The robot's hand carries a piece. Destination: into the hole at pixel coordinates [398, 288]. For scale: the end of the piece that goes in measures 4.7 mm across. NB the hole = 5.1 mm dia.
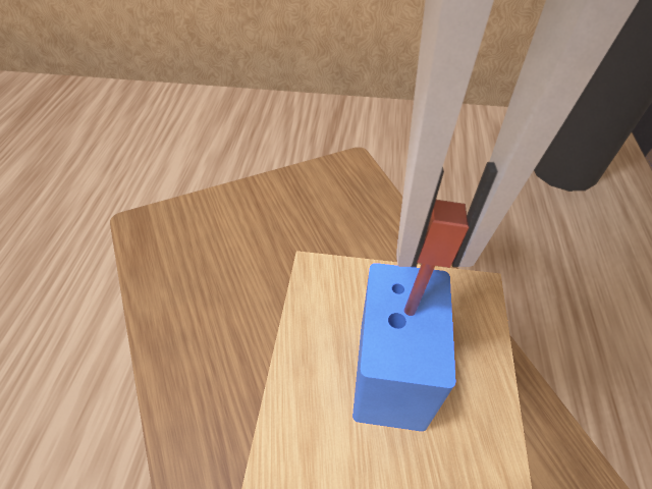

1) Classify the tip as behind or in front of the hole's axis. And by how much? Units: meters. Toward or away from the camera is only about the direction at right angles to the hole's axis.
in front, 0.0092 m
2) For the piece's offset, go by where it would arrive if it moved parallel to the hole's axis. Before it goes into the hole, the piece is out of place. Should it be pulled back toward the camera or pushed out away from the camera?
Pushed out
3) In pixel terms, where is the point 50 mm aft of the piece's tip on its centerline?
(446, 219)
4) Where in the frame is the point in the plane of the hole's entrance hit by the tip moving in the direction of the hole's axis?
(409, 311)
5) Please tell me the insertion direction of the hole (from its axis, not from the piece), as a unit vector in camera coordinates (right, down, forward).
[0.00, 0.62, 0.78]
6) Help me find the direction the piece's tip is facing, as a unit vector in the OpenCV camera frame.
[-0.08, 0.67, 0.74]
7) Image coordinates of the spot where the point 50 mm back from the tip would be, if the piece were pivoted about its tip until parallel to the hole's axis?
(435, 226)
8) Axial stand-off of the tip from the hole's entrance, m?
0.0004 m
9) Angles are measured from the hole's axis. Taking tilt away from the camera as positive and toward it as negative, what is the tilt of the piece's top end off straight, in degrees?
+5°
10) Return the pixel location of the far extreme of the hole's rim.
(399, 283)
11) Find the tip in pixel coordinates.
(409, 311)
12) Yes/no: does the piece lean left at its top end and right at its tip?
no
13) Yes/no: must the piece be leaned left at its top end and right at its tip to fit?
yes
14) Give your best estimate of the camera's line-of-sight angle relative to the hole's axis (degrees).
35 degrees
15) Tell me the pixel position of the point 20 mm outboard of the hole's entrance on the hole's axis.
(405, 258)
